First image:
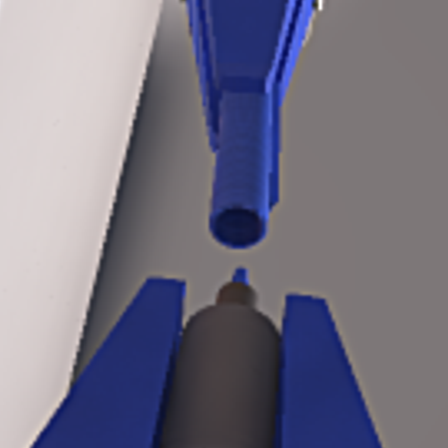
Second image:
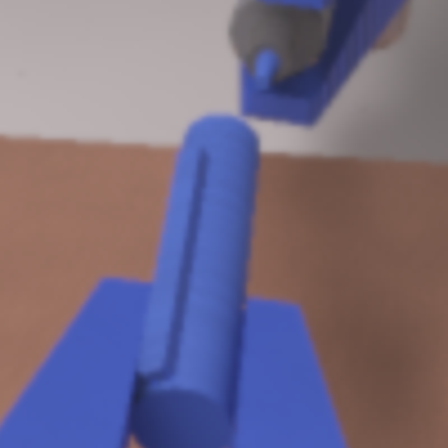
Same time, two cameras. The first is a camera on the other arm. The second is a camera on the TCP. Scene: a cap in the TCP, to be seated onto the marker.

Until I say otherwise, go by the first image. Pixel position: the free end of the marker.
x=240, y=272

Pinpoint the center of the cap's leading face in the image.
x=238, y=227

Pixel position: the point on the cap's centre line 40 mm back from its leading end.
x=246, y=107

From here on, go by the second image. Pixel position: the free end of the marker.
x=262, y=83

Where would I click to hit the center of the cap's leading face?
x=221, y=146

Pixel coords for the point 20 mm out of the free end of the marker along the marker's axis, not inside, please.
x=242, y=146

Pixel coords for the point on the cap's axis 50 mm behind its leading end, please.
x=186, y=389

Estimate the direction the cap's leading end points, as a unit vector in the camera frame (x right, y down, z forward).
[0.11, -0.56, 0.82]

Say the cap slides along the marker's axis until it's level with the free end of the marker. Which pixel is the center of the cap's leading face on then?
x=240, y=90

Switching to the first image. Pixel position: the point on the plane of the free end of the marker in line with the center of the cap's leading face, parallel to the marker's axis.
x=229, y=285

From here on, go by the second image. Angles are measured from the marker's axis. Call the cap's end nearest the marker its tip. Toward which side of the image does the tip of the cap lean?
Left

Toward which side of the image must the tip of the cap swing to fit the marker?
Right

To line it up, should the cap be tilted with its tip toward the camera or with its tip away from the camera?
Tilt it 1.9° with its tip away from the camera.

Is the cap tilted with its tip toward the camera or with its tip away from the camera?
It's tilted 1.9° with its tip toward the camera.

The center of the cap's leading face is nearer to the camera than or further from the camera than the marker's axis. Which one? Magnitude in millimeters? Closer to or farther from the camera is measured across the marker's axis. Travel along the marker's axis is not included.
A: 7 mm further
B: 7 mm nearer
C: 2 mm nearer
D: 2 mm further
D

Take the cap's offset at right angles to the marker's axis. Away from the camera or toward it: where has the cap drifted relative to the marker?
Away from it

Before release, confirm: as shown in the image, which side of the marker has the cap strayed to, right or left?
Left
